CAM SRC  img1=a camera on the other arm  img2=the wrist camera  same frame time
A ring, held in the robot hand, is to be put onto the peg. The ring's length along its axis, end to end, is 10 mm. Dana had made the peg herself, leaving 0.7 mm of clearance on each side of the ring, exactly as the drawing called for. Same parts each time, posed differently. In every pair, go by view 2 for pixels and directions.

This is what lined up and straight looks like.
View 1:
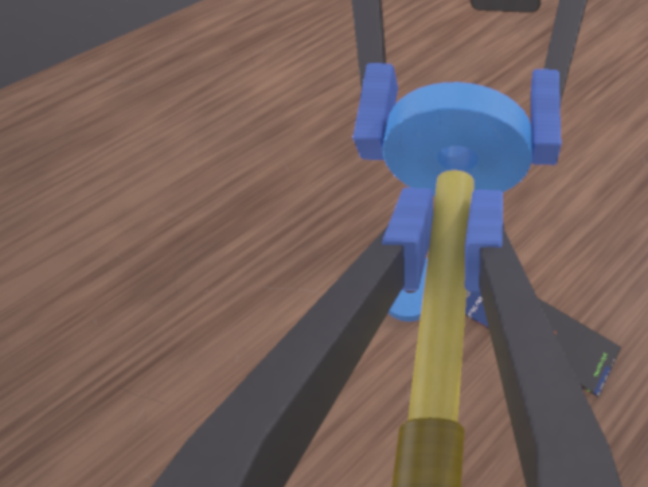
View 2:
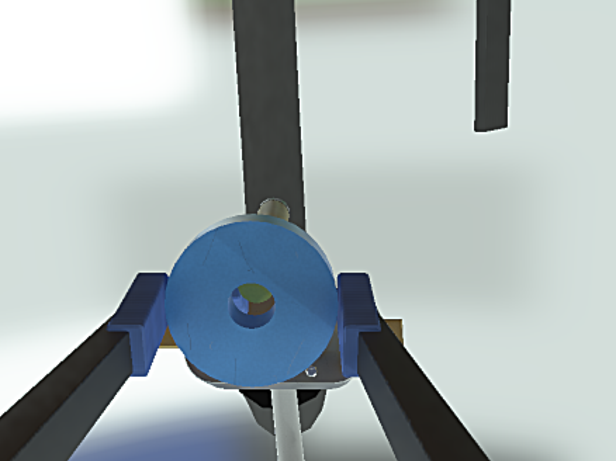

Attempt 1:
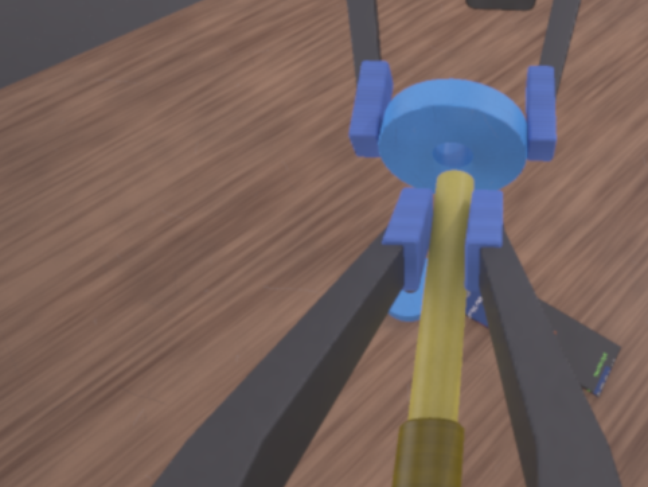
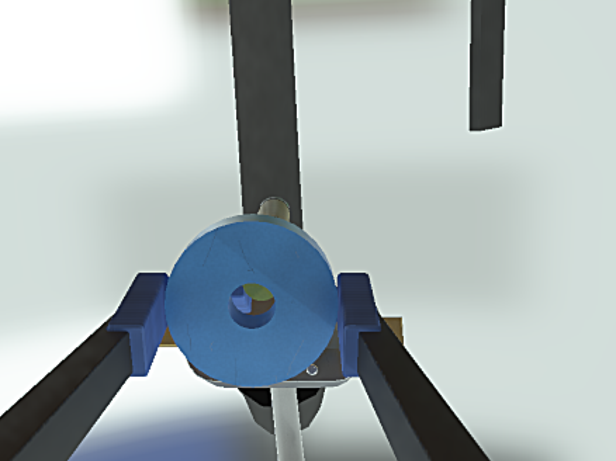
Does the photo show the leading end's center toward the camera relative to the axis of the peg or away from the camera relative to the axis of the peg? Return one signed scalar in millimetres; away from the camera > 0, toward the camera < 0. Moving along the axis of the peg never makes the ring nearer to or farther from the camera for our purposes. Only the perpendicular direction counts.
0.5
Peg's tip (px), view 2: (261, 282)
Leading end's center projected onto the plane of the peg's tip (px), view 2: (256, 283)
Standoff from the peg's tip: 9.0 mm

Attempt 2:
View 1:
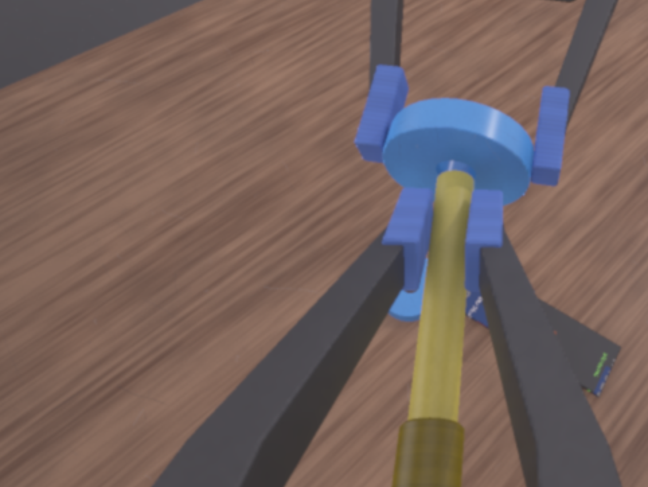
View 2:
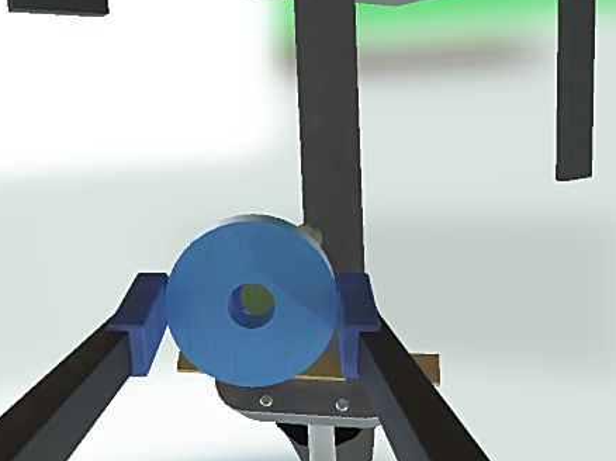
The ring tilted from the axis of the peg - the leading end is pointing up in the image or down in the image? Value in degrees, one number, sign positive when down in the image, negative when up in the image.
-4.5
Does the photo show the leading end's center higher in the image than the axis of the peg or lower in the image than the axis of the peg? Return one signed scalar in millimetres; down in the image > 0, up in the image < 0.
-1.9
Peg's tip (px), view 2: (258, 296)
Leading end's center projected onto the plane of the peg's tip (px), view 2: (257, 289)
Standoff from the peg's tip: 4.5 mm

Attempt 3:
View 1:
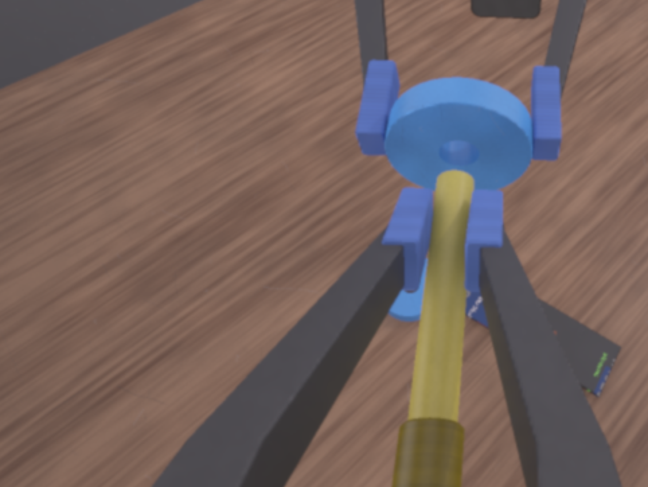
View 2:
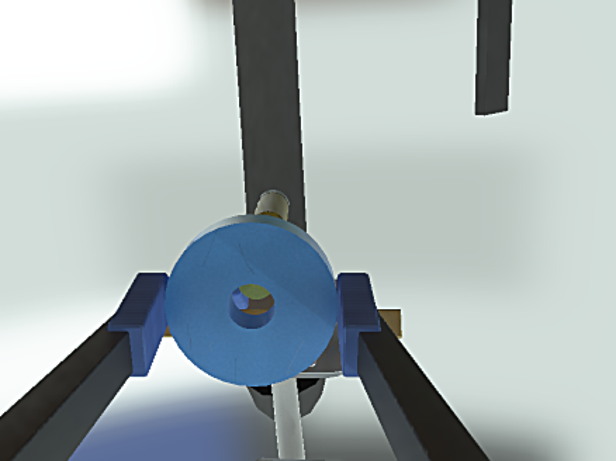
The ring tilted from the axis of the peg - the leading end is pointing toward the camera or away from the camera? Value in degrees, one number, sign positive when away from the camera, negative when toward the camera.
0.0
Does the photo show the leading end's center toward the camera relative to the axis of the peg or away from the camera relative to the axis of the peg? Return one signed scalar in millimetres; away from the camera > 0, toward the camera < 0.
-0.1
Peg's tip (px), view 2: (256, 281)
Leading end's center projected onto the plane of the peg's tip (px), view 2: (257, 281)
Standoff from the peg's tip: 9.9 mm

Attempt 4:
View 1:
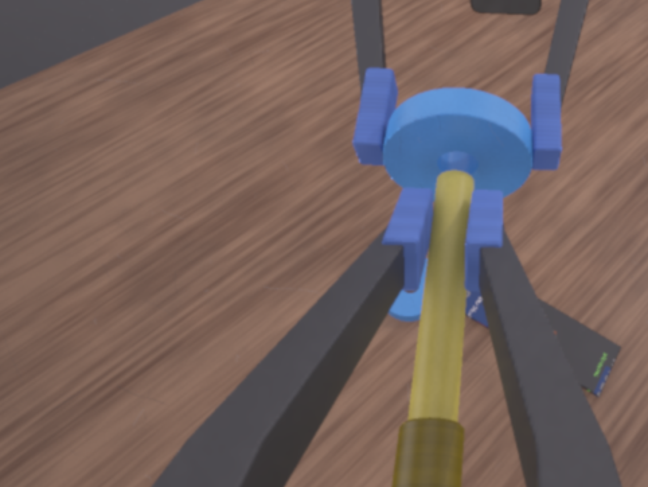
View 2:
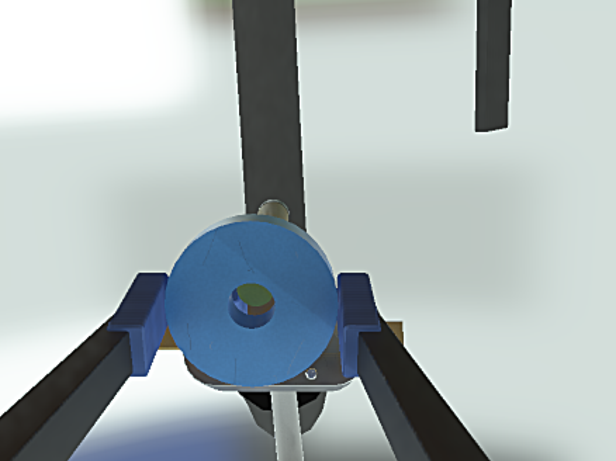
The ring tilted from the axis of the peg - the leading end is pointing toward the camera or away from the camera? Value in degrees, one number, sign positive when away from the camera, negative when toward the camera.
0.0
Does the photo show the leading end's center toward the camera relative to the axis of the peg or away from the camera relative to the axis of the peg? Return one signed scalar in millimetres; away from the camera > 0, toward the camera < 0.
-0.5
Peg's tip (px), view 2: (255, 288)
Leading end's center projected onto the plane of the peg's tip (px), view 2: (256, 286)
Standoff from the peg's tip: 6.3 mm
